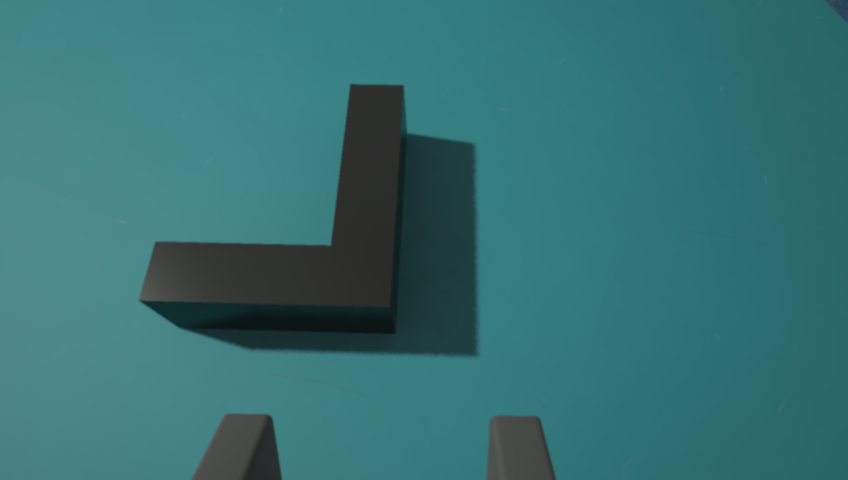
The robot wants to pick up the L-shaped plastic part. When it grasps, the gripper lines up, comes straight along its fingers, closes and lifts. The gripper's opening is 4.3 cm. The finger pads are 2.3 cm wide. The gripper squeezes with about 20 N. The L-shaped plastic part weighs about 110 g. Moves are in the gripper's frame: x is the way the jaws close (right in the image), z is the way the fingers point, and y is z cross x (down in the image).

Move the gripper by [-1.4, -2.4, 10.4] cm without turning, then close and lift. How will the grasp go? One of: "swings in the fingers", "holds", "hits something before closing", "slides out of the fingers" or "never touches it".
holds
